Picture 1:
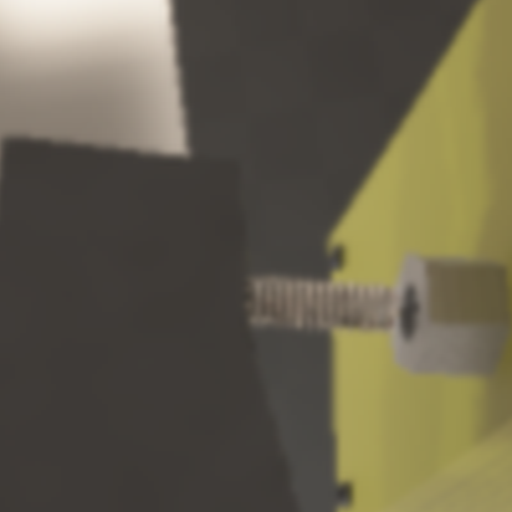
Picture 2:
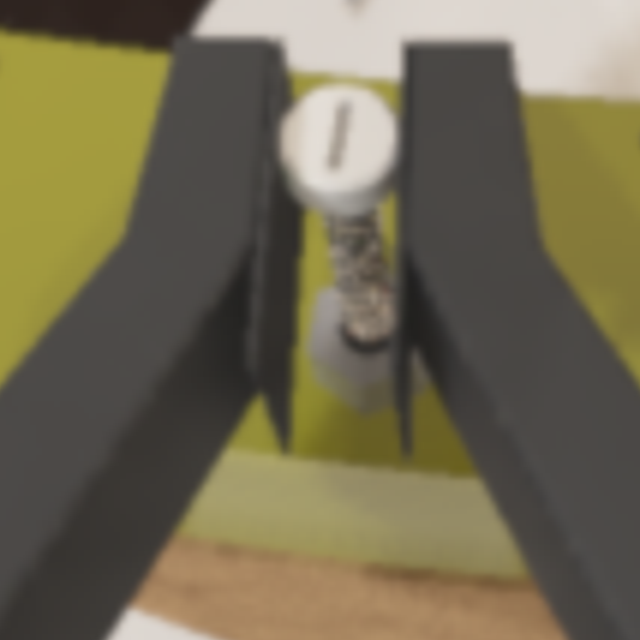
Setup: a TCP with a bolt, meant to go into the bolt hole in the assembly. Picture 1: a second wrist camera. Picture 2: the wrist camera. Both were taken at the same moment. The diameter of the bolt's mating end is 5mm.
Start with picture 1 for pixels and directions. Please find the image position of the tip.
x=389, y=309
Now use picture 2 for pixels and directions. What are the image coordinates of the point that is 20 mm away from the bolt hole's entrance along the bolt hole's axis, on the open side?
x=353, y=242
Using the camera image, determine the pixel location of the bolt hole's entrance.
x=368, y=327
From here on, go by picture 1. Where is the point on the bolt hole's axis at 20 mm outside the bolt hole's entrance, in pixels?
x=210, y=300
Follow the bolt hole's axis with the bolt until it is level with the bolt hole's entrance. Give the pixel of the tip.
x=409, y=310
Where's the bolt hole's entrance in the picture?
x=409, y=312
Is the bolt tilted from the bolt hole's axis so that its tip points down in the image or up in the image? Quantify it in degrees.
0°
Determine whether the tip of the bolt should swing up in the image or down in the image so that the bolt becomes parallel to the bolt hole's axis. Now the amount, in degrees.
0°
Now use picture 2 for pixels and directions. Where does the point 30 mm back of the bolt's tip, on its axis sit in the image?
x=346, y=175
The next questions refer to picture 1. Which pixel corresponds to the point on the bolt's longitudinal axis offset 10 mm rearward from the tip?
x=291, y=303
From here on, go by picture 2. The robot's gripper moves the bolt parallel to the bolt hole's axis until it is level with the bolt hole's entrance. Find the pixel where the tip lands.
x=370, y=326
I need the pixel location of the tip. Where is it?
x=369, y=318
